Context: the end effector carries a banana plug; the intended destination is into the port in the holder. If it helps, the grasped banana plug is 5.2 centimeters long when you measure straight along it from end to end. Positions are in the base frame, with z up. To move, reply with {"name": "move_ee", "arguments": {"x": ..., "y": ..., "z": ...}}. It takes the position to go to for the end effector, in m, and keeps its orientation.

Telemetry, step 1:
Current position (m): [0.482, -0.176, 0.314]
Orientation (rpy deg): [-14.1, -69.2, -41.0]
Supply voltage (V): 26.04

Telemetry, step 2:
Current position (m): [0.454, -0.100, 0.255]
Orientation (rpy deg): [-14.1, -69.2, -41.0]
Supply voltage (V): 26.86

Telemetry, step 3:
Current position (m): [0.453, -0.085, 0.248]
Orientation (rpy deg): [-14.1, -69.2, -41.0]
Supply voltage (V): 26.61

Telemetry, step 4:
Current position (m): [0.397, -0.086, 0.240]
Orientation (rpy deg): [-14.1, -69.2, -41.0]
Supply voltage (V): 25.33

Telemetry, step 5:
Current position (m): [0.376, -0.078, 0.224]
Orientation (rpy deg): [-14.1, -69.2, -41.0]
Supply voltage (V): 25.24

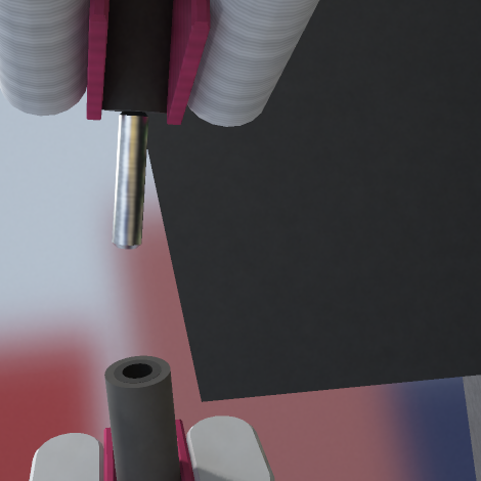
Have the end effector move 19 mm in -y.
{"name": "move_ee", "arguments": {"x": 0.376, "y": -0.097, "z": 0.224}}
